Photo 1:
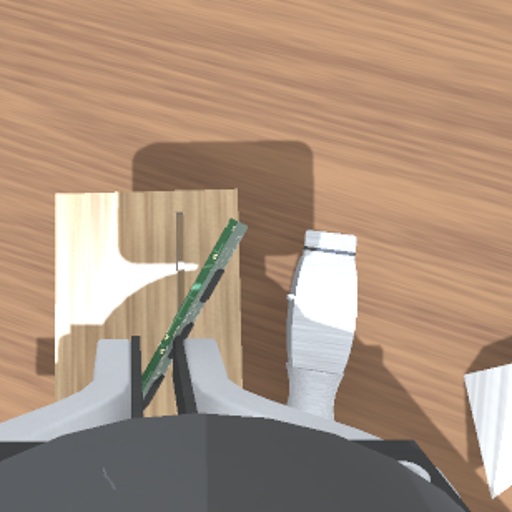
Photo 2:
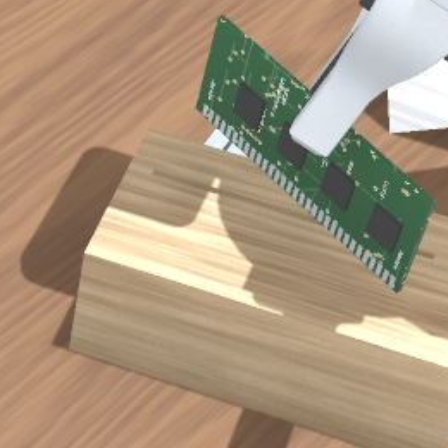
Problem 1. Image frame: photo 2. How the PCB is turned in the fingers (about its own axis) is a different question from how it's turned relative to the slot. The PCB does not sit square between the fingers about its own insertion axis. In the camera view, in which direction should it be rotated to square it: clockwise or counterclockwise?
Counterclockwise
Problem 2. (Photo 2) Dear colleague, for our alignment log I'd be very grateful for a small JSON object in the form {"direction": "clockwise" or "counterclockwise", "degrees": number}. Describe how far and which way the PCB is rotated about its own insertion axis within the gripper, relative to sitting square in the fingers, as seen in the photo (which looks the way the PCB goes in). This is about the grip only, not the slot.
{"direction": "clockwise", "degrees": 30}
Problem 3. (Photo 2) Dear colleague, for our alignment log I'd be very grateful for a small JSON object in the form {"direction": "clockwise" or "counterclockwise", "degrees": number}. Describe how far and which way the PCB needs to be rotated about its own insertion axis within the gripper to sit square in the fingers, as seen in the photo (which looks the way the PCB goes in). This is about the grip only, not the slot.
{"direction": "counterclockwise", "degrees": 30}
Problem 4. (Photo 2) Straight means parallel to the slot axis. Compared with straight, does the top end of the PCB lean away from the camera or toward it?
toward
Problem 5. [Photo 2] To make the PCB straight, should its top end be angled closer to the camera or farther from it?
It should be angled farther from the camera.
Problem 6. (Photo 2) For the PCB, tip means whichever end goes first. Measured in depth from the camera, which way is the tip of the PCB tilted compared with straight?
Away from the camera
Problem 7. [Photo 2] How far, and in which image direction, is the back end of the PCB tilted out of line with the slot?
3° to the right
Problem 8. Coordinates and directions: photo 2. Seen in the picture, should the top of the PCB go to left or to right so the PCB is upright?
left
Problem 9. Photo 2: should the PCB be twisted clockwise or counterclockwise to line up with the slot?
counterclockwise
